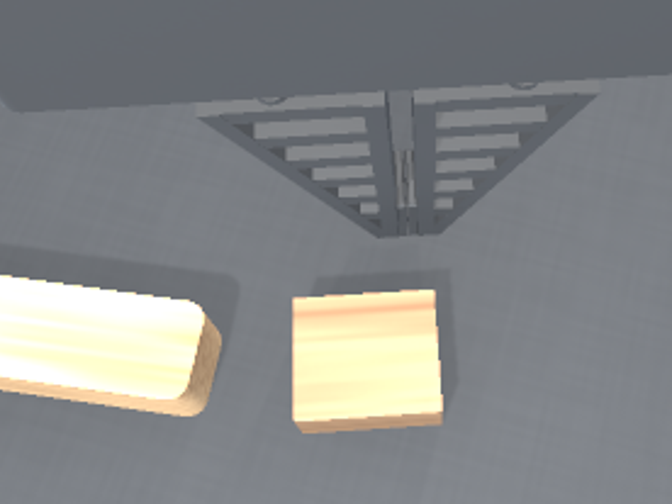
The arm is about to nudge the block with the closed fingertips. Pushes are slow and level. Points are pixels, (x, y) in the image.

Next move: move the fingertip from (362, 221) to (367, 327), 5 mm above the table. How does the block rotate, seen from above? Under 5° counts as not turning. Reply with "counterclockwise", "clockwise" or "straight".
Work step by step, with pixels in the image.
In the image, it goes mostly down.
The center of mass is at (368, 361).
The push's line passes through the center of mass.
Pushing down, through the center of mass, slides it with almost no turn.
Answer: straight
